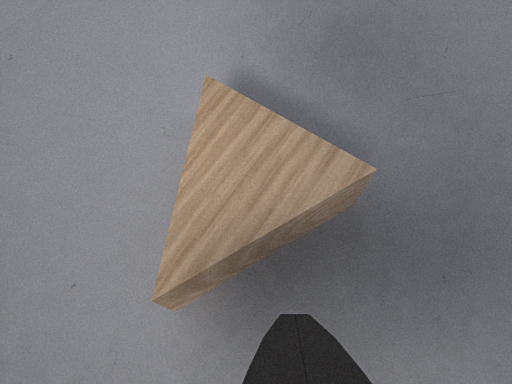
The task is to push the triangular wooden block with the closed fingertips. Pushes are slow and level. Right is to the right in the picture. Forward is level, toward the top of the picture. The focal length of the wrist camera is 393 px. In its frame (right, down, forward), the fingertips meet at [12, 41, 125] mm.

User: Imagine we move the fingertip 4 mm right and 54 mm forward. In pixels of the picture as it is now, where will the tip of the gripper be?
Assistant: [299, 165]

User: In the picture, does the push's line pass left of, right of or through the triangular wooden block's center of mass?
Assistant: Right of it

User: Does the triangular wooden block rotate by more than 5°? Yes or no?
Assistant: Yes

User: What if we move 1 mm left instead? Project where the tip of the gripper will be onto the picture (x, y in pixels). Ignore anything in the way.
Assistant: [290, 319]
